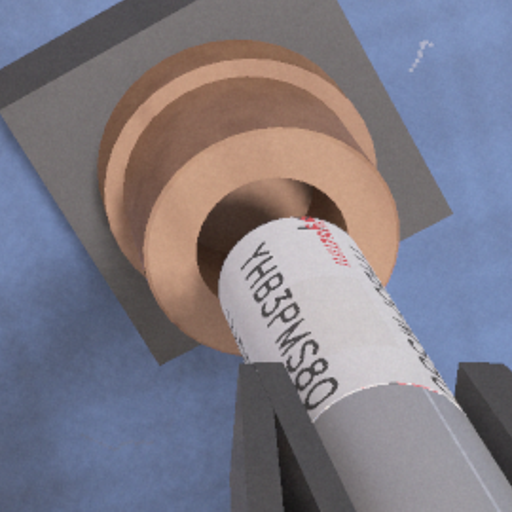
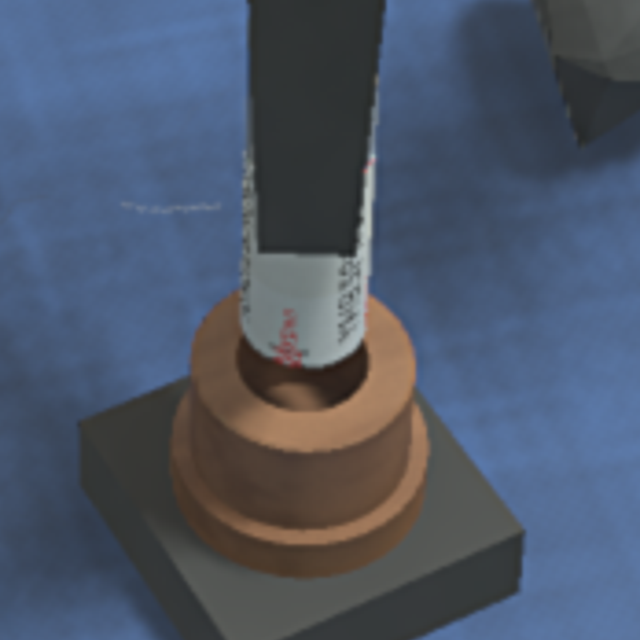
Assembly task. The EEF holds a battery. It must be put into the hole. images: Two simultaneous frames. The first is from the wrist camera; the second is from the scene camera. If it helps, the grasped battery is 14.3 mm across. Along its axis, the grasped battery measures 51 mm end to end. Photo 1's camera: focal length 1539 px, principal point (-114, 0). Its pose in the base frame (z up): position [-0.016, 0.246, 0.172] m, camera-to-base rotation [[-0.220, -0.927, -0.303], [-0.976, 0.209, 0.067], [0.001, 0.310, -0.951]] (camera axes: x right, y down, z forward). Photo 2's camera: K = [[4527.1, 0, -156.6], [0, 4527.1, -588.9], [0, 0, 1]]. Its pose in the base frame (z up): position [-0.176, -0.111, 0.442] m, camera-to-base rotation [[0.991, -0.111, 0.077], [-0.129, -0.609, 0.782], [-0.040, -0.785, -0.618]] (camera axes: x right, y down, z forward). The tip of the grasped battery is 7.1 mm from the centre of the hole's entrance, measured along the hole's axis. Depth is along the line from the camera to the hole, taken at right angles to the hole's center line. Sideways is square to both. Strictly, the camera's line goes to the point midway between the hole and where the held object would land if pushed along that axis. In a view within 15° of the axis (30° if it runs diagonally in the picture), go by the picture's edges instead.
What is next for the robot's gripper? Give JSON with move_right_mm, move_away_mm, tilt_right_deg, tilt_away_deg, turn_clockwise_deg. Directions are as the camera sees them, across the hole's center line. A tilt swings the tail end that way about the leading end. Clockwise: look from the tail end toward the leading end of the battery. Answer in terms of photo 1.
{"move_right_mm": -0.1, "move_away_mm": -0.1, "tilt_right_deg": 0, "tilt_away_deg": 0, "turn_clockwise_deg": 0}
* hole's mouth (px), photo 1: (272, 247)
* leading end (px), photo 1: (291, 282)
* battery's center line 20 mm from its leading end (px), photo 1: (352, 397)
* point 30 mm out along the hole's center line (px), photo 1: (359, 415)
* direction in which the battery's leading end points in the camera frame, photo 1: [0.00, -0.31, 0.95]
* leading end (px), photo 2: (303, 320)
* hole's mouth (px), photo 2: (302, 359)
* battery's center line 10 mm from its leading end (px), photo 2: (305, 261)
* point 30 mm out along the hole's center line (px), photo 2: (308, 182)
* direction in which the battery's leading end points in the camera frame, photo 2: [0.04, 0.78, 0.62]
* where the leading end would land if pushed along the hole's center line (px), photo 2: (302, 360)
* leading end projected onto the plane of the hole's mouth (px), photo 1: (274, 248)

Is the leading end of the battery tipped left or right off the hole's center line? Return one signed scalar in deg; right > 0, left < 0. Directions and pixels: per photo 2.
0
